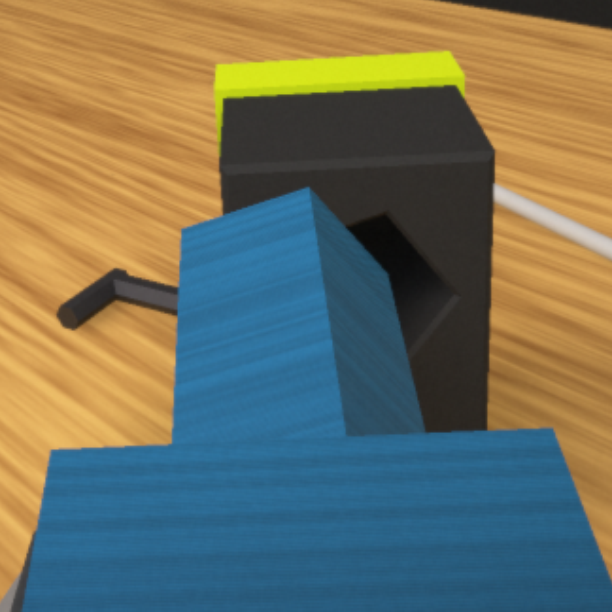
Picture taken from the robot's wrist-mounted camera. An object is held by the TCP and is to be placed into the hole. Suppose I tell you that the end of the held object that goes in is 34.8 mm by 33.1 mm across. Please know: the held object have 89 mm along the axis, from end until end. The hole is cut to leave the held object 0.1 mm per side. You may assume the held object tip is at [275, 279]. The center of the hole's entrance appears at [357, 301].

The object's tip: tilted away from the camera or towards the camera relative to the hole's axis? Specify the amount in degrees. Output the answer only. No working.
8° towards
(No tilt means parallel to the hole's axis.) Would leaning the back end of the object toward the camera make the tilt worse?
No
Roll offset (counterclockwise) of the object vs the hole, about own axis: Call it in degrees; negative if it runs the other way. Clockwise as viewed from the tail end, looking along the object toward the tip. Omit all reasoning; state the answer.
-1
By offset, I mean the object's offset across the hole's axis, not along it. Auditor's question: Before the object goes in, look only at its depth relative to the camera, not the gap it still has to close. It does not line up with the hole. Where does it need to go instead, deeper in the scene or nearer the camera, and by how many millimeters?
Deeper in the scene, 19.2 mm
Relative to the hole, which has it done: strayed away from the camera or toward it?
toward
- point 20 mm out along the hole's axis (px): [368, 358]
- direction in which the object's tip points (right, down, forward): [0.00, -0.50, 0.87]
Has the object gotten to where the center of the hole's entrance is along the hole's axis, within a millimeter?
no
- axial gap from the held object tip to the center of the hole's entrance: 23.5 mm
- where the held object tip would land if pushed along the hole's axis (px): [272, 219]
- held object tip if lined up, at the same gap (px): [370, 369]
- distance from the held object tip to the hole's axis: 23.6 mm
